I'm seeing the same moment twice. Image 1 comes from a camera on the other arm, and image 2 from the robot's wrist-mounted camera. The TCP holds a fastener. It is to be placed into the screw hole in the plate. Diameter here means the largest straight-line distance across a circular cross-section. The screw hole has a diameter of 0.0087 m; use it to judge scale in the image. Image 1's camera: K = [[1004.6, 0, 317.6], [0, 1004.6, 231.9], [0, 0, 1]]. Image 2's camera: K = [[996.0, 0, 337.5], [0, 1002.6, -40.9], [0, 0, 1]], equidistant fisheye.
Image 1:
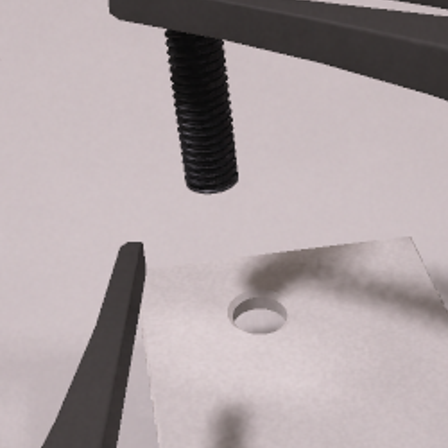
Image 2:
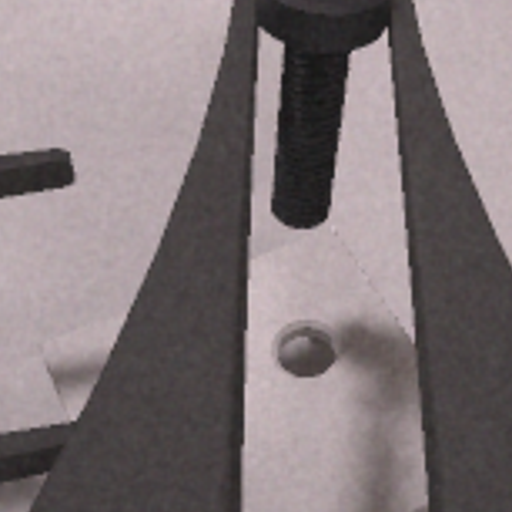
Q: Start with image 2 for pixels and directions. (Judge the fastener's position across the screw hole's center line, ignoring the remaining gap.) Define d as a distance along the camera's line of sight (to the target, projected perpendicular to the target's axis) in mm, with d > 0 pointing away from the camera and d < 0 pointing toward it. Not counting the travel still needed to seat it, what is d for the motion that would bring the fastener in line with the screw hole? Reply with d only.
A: -7.3
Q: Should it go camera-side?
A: Yes.
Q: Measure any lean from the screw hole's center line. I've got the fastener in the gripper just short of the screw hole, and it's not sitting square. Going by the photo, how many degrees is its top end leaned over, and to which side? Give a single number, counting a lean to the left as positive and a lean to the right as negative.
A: -7°
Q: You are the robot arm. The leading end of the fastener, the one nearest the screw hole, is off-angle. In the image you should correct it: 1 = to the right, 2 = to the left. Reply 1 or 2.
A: 1
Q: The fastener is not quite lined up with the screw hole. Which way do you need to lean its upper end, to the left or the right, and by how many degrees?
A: To the left, 7°
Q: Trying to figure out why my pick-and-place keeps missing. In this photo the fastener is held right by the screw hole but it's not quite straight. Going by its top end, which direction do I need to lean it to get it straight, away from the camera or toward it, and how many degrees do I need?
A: Toward the camera, 7°
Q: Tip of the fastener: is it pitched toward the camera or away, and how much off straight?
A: Toward, 7°
